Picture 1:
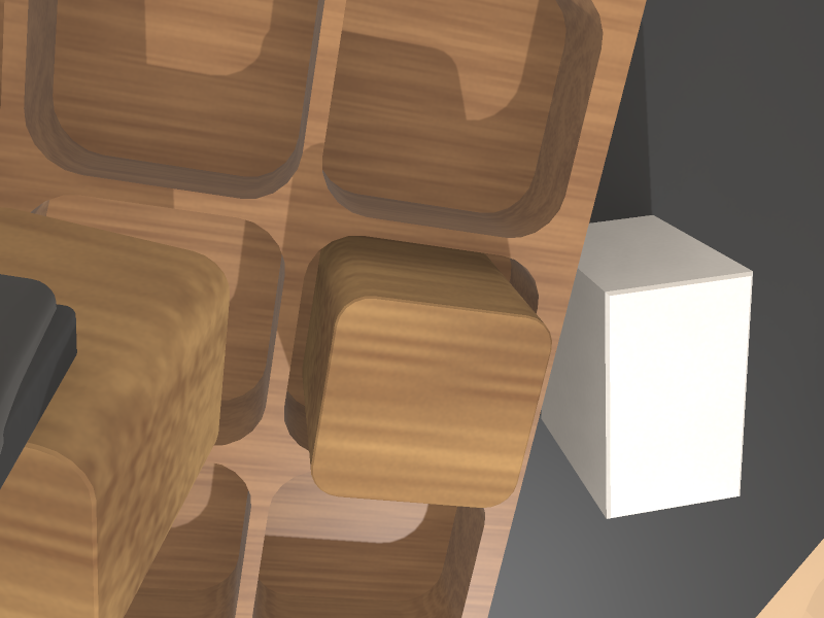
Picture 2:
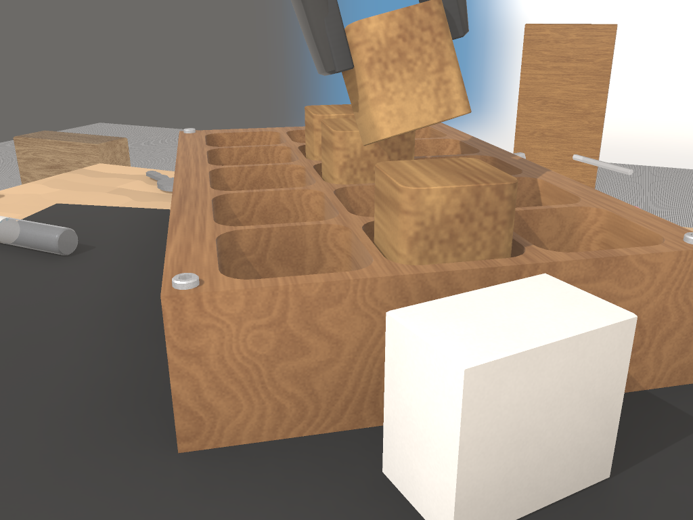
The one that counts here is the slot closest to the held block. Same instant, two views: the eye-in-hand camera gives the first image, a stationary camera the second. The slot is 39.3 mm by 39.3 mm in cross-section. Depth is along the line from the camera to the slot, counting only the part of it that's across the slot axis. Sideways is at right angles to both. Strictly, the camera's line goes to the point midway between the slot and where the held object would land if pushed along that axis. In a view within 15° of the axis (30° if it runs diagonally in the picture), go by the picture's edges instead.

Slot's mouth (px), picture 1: (149, 328)
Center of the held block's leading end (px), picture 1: (104, 337)
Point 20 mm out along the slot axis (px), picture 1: (130, 381)
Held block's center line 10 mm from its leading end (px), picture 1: (66, 382)
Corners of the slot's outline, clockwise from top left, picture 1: (20, 186), (292, 225), (259, 450), (10, 428)
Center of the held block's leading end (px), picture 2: (415, 130)
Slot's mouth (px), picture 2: (396, 198)
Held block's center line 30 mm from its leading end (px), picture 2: (390, 41)
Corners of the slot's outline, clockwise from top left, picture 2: (329, 187), (431, 181), (473, 210), (353, 218)
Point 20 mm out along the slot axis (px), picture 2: (398, 140)
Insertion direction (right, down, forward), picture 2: [0.00, 0.94, 0.35]
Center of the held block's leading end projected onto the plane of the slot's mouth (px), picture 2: (412, 194)
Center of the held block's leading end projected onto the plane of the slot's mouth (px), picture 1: (130, 284)

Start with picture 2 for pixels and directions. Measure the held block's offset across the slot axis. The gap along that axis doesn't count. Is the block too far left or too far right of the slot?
right

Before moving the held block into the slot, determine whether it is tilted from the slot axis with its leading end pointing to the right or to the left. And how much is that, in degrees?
Right, 18 deg

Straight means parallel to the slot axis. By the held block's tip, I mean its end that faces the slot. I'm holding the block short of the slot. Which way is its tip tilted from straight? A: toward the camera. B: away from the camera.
A

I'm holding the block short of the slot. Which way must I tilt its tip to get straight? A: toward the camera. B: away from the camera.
B

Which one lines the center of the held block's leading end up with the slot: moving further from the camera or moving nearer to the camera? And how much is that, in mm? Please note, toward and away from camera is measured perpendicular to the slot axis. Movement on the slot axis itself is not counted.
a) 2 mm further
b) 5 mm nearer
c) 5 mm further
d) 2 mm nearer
b

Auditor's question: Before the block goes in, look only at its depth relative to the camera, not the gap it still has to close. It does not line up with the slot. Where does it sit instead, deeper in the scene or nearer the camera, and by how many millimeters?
Deeper in the scene, 5 mm
